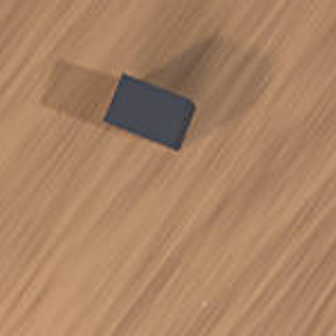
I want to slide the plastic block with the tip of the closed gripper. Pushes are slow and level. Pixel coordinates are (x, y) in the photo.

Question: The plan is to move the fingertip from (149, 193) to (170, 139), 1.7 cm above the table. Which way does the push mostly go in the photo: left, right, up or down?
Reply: up

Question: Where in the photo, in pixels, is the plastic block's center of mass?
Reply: (151, 113)

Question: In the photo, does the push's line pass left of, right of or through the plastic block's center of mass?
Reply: Right of it

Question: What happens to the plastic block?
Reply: It slides, and turns counterclockwise by about 35° (seen from above).
